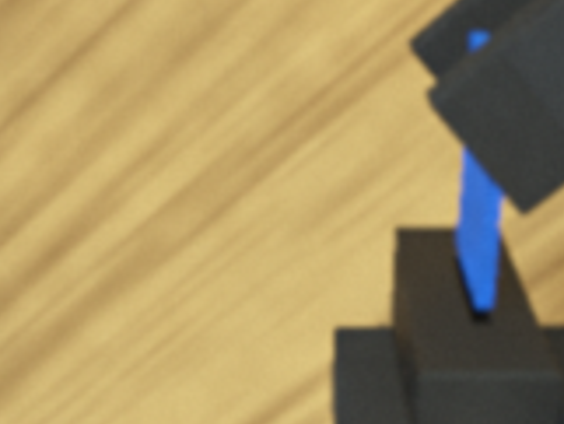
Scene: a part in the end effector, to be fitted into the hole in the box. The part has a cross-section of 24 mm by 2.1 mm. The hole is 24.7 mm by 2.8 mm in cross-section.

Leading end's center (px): (472, 273)
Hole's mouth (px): (471, 286)
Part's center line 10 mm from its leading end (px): (478, 208)
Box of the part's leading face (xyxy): [456, 242, 491, 308]
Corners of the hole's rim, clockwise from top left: (453, 254), (470, 254), (493, 323), (473, 323)
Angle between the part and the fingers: 48.6°
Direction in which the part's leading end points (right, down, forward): [0.01, 0.89, 0.46]
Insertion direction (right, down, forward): [0.01, 0.89, 0.46]
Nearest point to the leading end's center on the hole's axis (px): (473, 272)
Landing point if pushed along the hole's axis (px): (471, 287)
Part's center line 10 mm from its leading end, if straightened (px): (478, 208)
